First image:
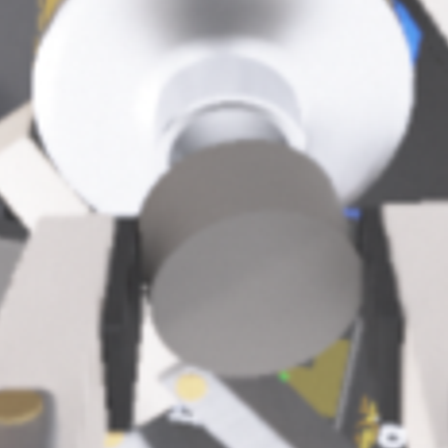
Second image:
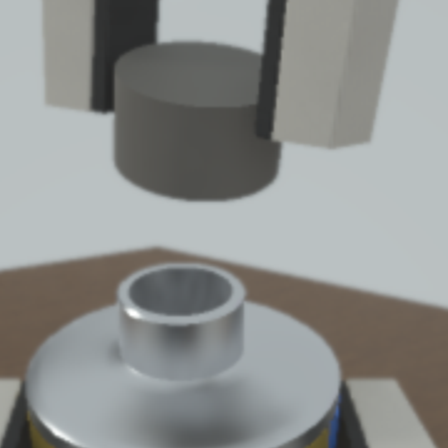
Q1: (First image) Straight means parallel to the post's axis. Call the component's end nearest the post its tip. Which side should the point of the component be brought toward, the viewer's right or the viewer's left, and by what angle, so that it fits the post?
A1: The viewer's right, 6°

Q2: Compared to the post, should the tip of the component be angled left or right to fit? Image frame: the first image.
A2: Right.

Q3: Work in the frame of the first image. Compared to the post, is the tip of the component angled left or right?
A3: Left.

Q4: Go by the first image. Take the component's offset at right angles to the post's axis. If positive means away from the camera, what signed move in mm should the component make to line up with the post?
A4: +4.3 mm

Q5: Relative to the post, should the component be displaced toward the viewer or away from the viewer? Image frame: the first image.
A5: Away from the viewer

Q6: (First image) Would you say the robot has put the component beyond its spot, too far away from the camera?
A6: No
